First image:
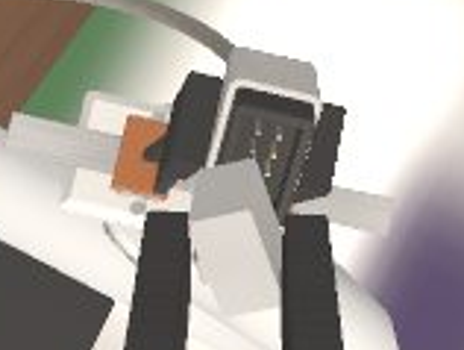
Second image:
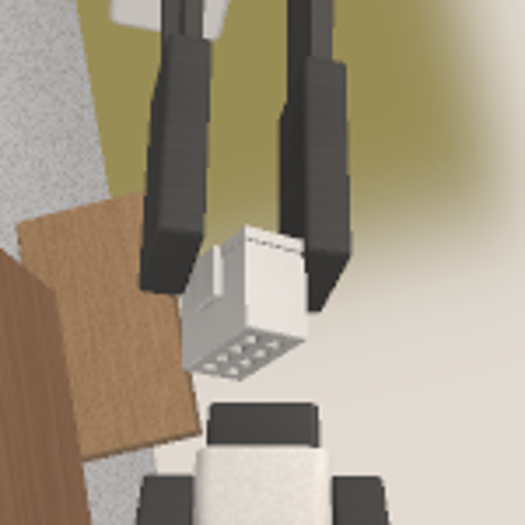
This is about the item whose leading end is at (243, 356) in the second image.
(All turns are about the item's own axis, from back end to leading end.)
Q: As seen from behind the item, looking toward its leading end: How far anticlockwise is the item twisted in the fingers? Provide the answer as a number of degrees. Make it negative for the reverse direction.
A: 18
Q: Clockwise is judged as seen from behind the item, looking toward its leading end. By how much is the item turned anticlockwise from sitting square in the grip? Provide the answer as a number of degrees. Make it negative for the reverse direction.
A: 18
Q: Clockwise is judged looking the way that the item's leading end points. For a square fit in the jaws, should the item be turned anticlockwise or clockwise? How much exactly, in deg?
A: Clockwise, 18°
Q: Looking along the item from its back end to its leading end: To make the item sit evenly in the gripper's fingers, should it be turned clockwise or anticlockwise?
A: Clockwise
